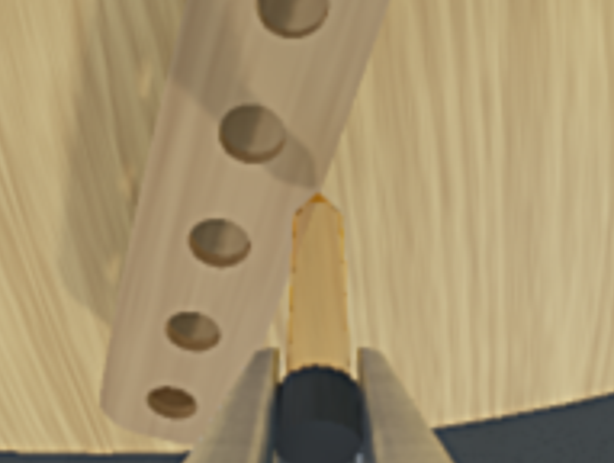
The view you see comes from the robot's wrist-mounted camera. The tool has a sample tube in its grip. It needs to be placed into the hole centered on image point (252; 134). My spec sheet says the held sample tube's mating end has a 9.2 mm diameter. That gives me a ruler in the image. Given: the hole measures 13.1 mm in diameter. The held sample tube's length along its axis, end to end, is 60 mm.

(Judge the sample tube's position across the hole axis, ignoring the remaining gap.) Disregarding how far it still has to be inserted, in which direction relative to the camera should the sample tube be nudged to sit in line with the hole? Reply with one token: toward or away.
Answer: toward

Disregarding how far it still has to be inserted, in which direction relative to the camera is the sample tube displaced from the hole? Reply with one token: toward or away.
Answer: away
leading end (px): (317, 197)
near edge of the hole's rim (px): (253, 104)
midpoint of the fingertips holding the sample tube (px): (318, 357)
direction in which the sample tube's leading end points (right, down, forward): [0.00, -0.36, 0.93]
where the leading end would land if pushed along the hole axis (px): (317, 190)
